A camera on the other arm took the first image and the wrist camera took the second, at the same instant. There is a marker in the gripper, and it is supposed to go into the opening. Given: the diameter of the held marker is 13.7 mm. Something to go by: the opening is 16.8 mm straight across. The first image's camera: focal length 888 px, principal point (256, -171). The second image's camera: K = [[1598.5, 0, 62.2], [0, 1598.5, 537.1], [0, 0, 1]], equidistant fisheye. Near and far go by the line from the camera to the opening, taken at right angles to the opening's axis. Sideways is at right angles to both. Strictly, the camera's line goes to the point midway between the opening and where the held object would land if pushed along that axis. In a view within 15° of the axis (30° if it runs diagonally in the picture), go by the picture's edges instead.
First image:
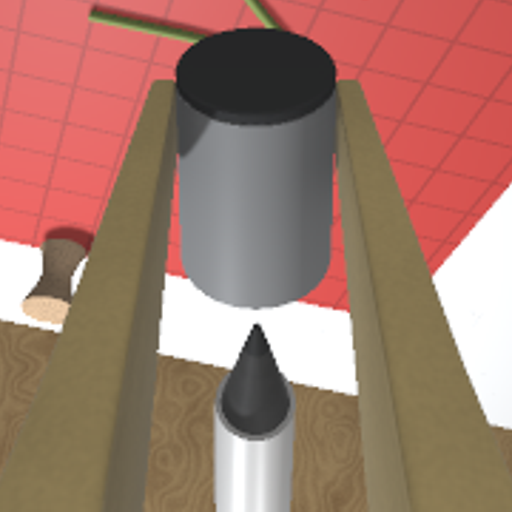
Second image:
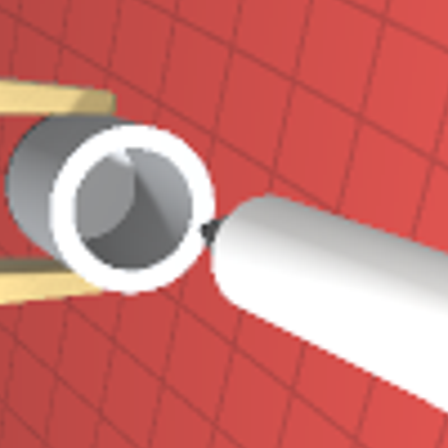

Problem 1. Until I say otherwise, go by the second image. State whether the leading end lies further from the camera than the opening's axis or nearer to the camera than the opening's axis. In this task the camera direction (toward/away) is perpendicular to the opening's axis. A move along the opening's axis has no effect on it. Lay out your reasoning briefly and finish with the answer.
The second image: leading end at (204, 229), opening at (133, 209)
The first image: leading end at (257, 326), opening at (256, 249)
Let g be the gap along the axis, d the offset away from the second image's camera, and s the offset downward in the second image
s ≈ -1.7 mm
In the second image it looks 9.0 mm out along the axis: 0.3 g + 0.95 d + 0.01 s = 9.0
In the first image it looks 11.4 mm out along the axis: 0.75 g - 0.61 d + 0.26 s = 11.4
Solving: g = 18.7 mm, d = 3.6 mm
Final answer: further

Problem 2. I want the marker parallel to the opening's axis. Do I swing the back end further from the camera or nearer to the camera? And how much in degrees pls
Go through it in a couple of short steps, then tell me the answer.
If it were straight, the marker would be seen about 20° from end-on
It's seen about 26° from end-on
Its back end leans 26 - 20 = 6° further from the camera, so its leading end points nearer to the camera
Final answer: 6 degrees nearer
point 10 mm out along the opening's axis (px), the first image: (256, 302)
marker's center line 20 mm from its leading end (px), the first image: (255, 409)
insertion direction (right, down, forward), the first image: [0.00, -0.96, -0.28]
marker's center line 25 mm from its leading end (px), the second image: (295, 266)
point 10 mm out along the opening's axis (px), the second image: (154, 219)
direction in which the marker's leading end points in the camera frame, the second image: [-0.33, -0.34, 0.88]
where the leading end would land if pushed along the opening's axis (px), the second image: (161, 209)
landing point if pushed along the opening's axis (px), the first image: (257, 231)
